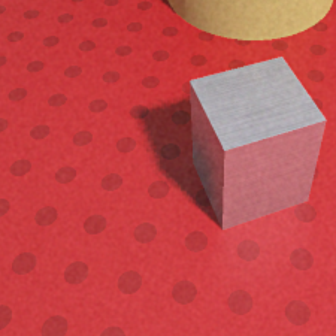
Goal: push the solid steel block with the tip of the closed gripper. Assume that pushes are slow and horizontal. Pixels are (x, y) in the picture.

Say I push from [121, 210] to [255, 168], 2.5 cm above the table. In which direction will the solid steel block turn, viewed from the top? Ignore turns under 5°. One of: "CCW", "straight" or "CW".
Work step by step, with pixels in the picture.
In the picture, it goes mostly right.
The center of mass is at [252, 144]. Projected to the push's height, it's at [252, 135].
The push's line passes below the center of mass.
Pushing right, below the center of mass, turns it counterclockwise.
Answer: CCW
